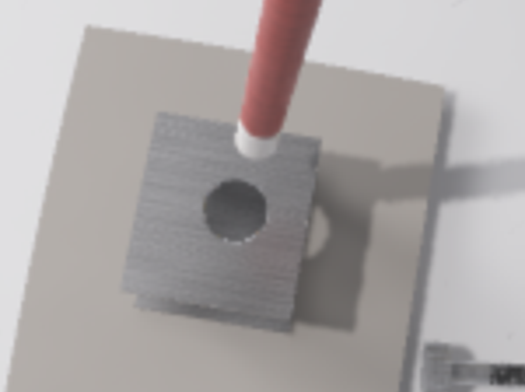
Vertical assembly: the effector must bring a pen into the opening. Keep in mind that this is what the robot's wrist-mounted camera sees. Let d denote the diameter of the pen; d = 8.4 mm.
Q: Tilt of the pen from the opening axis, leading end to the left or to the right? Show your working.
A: Leading end at (256, 141)
50 mm back along its center line: (280, 46)
If it were straight, that would be at (253, 49)
The difference has a component of 27.2 px to the right
At about 6.37 px/mm, that's 27.2 / 6.37 = 4.3 mm
Its top leans asin(4.3 / 50) = 5° that way, so its leading end points to the left
So: left
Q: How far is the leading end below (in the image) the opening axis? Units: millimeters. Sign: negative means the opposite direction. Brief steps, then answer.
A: Leading end at (256, 141), opening at (236, 209)
Gap along the axis ≈ 24.6 mm
Pushed straight in, it lands at (258, 173)
Its miss has a component of 37.0 px toward the top of the picture
Scale that way ≈ 4.39 px/mm
Offset = 37.0 / 4.39 = 8.4 mm
So: -8.4
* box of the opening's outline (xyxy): [203, 178, 268, 241]
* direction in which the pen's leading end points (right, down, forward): [-0.23, 0.16, 0.96]
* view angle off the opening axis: 13°
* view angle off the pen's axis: 18°
